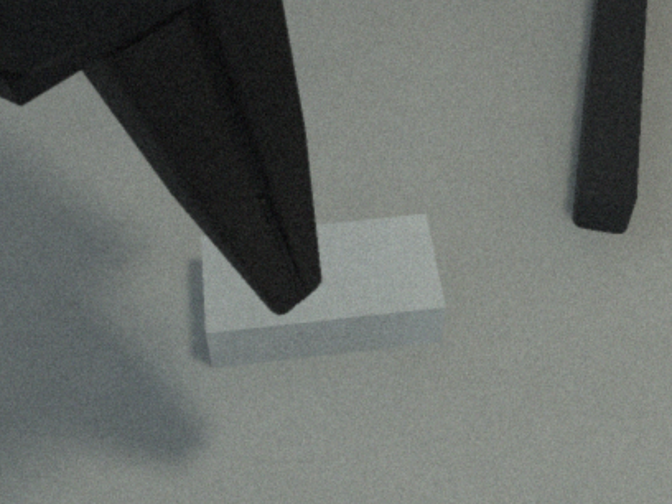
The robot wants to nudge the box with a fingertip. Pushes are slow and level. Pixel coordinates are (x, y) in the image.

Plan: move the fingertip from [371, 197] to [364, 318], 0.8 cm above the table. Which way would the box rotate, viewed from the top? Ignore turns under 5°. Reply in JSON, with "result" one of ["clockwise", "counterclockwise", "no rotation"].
{"result": "clockwise"}
